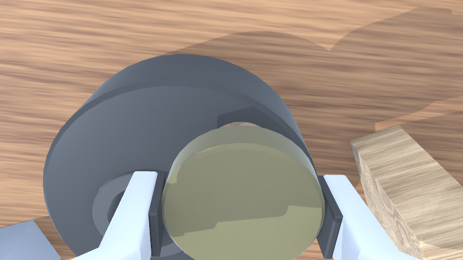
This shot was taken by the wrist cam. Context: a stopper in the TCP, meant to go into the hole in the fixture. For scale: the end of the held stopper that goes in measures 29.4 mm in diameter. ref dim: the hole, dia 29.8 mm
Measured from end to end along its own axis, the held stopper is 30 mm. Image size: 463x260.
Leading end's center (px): [240, 154]
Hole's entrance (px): [147, 219]
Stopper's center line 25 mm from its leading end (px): [241, 204]
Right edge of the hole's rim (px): [186, 224]
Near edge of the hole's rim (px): [149, 187]
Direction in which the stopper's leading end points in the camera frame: [0.06, -0.42, 0.90]
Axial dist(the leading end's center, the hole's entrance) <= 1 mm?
Yes
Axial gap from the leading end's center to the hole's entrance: 1 mm
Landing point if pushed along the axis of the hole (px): [240, 153]
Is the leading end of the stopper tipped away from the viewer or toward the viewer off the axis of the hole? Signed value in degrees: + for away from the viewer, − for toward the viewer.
+1
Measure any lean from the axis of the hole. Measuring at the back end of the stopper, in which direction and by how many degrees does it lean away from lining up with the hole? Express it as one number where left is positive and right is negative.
+2°
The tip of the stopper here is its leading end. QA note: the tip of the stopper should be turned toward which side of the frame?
Left
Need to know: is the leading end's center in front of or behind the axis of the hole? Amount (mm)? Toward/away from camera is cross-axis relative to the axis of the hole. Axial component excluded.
In front, 34 mm
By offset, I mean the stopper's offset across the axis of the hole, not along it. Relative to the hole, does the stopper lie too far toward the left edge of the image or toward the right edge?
It lies too far toward the right edge.
